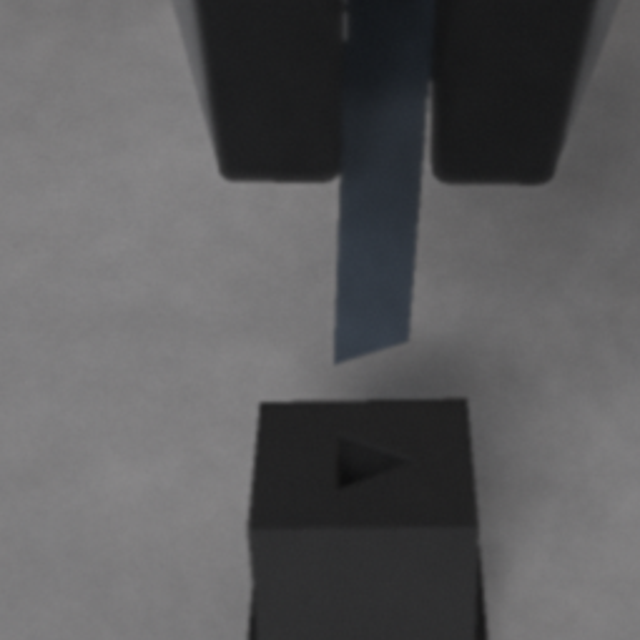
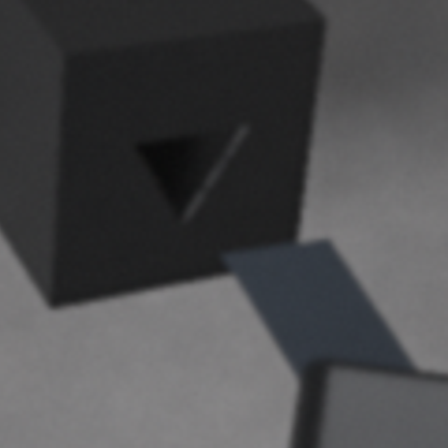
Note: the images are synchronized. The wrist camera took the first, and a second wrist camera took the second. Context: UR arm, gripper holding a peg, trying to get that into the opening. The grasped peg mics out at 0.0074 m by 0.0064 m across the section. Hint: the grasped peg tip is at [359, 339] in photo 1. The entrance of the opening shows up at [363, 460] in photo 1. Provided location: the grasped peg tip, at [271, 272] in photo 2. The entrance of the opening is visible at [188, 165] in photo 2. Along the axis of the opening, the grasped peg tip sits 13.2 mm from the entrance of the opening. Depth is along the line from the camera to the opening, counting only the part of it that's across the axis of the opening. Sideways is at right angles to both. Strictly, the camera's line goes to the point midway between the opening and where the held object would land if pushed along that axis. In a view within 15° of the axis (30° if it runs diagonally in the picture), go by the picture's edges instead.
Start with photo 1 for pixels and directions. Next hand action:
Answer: Tilt the peg's rear end 4° left and 2° to the far side, pivoting on its tip. Then guide it straight in.
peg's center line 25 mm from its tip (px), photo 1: [372, 63]
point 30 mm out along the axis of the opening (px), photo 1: [355, 159]
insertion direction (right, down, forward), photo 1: [0.04, 0.76, 0.65]
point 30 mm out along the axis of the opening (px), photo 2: [396, 431]
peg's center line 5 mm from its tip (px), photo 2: [302, 321]
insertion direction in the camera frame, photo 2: [-0.50, -0.54, 0.68]
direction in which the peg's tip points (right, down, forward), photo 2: [-0.45, -0.59, 0.67]
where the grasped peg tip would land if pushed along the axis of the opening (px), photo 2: [187, 165]
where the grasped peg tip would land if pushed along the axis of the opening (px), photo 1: [362, 460]
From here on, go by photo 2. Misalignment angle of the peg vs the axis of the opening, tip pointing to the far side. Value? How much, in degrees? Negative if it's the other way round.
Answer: -2
